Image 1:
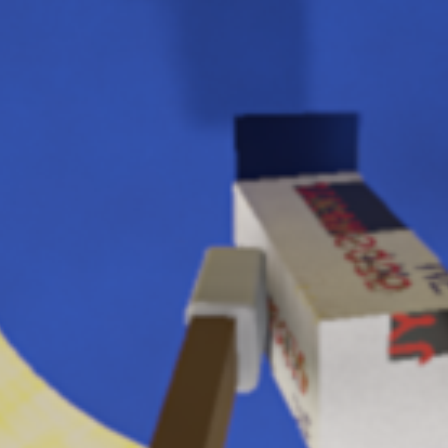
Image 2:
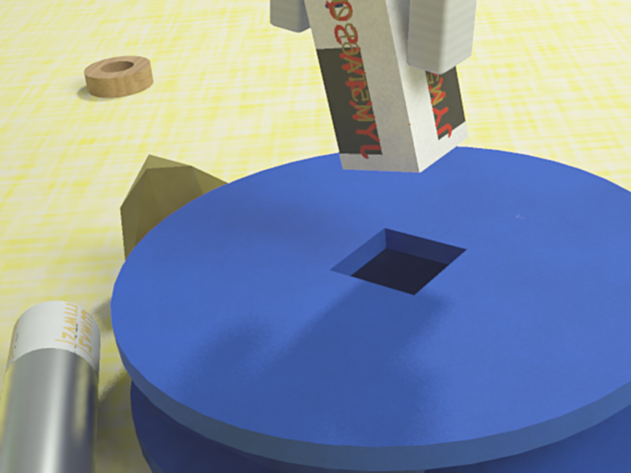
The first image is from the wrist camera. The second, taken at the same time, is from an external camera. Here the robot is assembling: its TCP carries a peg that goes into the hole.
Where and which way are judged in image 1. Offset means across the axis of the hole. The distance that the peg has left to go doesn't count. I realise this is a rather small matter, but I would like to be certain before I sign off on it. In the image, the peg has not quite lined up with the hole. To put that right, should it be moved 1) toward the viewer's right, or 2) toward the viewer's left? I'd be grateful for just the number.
1

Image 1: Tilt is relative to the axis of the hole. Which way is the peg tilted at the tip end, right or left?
Left

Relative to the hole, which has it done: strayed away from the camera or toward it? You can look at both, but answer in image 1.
away

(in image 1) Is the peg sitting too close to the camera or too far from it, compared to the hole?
Too far

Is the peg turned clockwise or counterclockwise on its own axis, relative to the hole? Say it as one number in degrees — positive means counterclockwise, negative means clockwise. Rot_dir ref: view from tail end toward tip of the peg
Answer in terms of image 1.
0

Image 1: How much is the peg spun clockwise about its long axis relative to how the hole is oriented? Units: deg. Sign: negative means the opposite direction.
0
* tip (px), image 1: [296, 236]
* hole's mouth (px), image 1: [298, 174]
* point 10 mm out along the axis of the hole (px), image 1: [302, 192]
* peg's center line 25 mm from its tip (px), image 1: [338, 298]
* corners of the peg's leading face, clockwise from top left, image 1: [234, 183], [356, 172], [355, 287], [237, 299]
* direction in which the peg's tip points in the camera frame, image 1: [-0.24, -0.39, 0.89]
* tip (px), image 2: [405, 153]
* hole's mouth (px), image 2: [398, 259]
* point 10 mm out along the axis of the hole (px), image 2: [396, 220]
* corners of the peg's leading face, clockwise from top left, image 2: [342, 169], [393, 135], [468, 136], [419, 172]
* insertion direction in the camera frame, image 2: [0.09, 0.88, 0.47]
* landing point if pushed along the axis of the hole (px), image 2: [411, 257]
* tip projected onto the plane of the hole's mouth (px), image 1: [286, 185]
